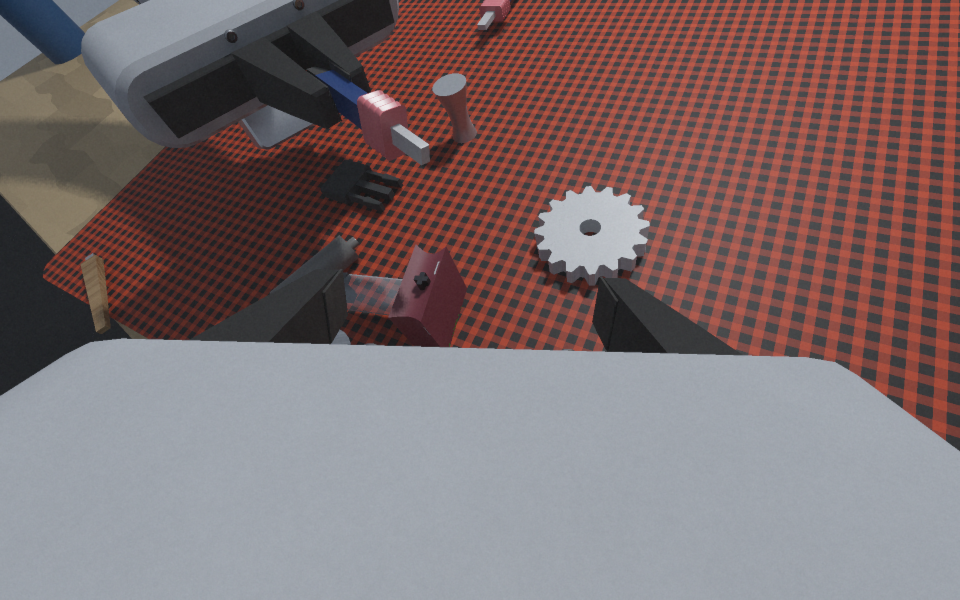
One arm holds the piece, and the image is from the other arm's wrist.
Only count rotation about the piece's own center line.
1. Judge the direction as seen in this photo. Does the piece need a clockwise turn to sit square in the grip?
No
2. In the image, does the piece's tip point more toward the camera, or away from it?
Toward
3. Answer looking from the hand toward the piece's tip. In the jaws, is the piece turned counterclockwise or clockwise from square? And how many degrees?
10° counterclockwise
